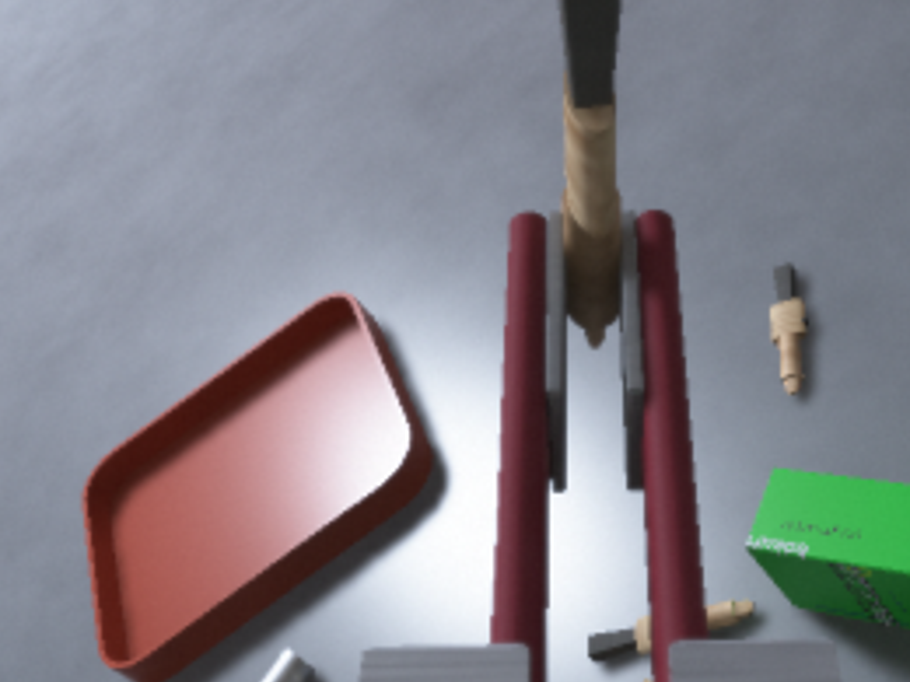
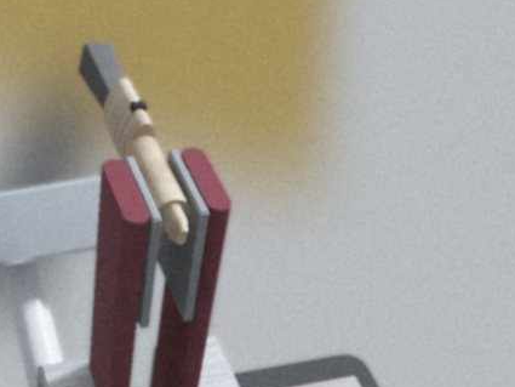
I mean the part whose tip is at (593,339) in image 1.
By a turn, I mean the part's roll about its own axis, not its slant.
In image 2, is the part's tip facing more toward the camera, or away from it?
toward
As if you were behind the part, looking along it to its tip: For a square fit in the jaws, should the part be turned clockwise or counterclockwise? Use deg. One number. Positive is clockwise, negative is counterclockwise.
9
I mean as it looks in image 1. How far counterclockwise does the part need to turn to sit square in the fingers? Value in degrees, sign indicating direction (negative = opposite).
-9
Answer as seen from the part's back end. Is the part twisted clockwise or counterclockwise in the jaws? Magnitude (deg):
counterclockwise, 9 deg
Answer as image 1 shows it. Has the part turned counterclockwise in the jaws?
yes
